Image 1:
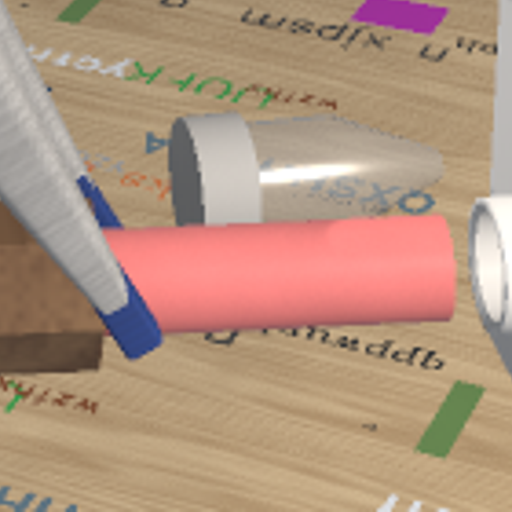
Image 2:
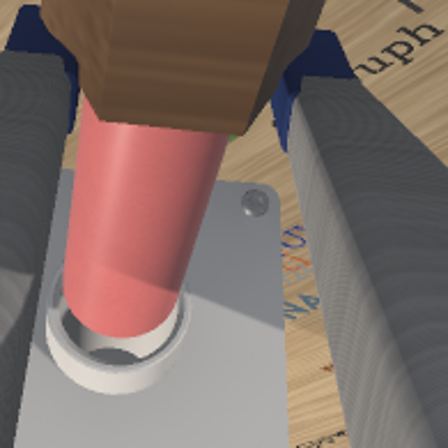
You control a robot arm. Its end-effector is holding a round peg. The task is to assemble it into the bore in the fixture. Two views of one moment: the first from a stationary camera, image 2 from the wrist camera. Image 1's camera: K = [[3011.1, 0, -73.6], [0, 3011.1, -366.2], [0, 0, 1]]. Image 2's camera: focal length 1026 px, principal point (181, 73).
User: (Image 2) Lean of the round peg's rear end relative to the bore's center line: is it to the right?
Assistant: yes

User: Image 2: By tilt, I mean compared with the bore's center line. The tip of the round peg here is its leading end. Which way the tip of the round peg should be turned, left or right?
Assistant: It should be turned to the right.

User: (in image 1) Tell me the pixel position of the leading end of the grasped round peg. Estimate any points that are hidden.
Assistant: (443, 267)

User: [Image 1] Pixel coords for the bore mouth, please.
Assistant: (485, 266)

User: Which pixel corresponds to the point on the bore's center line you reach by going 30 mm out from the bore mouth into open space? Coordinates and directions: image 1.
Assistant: (340, 276)

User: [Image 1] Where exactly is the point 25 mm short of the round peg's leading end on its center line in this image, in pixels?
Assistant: (320, 273)

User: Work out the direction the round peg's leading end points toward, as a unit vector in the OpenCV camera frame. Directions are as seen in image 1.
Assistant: [1.00, -0.03, 0.05]

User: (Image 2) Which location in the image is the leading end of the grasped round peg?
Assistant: (121, 282)

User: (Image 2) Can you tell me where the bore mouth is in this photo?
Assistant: (119, 301)

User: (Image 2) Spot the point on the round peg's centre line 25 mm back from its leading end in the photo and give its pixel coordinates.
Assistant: (136, 213)

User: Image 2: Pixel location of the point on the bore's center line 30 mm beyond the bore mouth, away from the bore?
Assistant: (127, 222)

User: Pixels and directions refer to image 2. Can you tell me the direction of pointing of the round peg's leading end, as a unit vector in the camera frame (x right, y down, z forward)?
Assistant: [-0.14, 0.60, 0.79]

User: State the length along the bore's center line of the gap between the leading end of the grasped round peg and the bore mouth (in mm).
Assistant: 8.7

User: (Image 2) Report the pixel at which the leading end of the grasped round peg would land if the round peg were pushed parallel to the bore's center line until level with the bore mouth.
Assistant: (119, 303)

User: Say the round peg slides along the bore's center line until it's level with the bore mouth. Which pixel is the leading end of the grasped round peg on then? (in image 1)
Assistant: (485, 264)

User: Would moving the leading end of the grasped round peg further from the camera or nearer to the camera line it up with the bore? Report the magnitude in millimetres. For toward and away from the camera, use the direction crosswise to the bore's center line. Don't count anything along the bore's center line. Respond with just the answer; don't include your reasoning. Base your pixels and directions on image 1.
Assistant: 0.2 mm further
